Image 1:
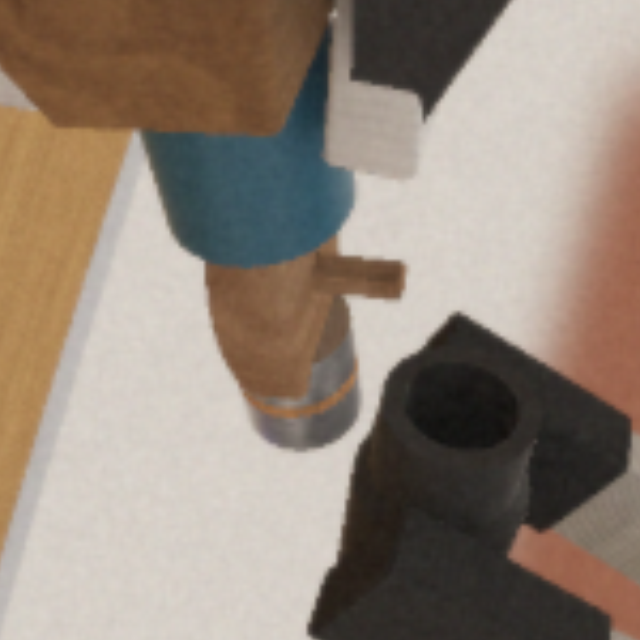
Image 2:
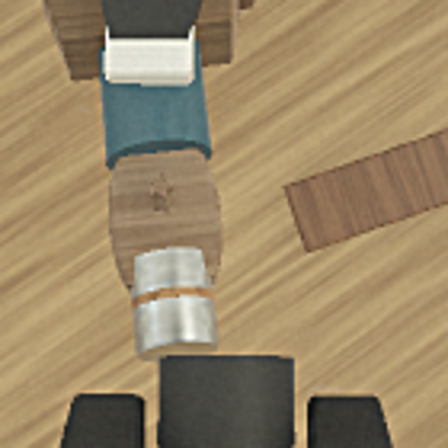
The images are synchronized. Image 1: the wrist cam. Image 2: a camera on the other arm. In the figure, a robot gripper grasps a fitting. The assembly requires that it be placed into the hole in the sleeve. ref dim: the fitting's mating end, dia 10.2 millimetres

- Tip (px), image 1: (305, 406)
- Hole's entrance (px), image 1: (461, 404)
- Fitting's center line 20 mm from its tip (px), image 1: (269, 240)
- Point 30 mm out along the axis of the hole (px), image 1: (528, 123)
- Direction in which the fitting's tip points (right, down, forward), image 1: [0.20, 0.62, 0.76]
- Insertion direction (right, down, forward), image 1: [0.00, 0.68, 0.73]
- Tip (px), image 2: (178, 352)
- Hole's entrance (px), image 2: (226, 357)
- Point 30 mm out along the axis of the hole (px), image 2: (227, 87)
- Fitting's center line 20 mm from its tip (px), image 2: (162, 189)
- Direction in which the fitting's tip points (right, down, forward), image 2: [0.12, 0.85, -0.52]
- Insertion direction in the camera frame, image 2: [-0.01, 0.93, -0.37]
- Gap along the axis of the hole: 1.1 mm
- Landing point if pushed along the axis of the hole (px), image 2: (177, 362)
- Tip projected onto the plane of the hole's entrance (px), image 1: (304, 414)
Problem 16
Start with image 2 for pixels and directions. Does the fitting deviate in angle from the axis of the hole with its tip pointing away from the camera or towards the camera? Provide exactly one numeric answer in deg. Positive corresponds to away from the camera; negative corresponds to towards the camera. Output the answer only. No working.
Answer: -10
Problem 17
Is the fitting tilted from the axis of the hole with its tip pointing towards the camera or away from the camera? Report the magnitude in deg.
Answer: 10° towards
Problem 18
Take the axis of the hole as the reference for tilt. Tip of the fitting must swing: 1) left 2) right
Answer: 1
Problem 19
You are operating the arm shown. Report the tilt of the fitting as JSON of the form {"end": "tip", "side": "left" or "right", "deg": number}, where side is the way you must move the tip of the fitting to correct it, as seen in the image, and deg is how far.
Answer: {"end": "tip", "side": "left", "deg": 7}
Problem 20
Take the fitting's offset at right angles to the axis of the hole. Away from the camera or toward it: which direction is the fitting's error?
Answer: Away from the camera.
